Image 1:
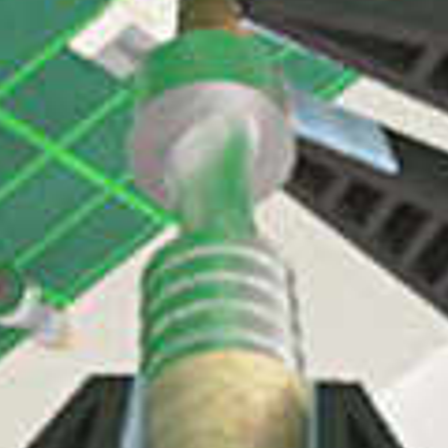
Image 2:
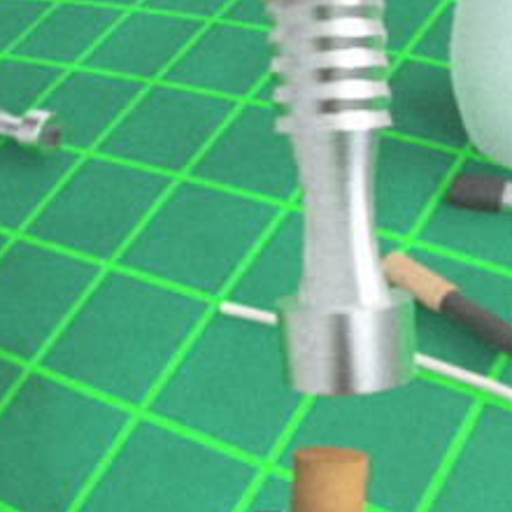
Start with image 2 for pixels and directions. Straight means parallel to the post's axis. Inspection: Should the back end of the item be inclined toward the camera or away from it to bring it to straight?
The back end should be inclined 8° away from the camera.

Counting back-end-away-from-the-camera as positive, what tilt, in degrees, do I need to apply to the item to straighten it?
8 degrees

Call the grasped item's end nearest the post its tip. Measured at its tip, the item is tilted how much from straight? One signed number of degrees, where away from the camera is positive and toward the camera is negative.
+8°

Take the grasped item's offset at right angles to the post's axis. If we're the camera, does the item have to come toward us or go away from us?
toward us

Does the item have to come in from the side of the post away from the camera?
Yes

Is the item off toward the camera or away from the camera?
away from the camera

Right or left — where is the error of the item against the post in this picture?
Right

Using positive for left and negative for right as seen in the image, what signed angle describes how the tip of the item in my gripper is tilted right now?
-7°

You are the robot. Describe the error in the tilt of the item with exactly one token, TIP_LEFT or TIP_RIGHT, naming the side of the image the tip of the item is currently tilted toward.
TIP_RIGHT
